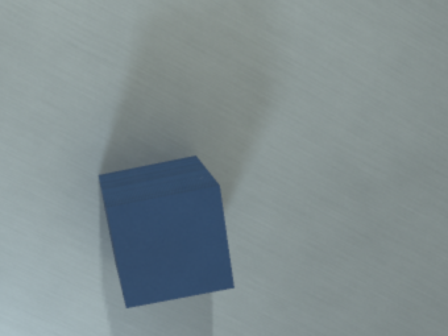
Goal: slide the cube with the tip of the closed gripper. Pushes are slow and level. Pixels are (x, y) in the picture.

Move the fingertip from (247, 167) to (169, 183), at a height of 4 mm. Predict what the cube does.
It slides, and turns counterclockwise by about 30° (seen from above).

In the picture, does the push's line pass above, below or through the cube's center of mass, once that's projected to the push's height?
Above it

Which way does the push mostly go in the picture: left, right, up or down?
left
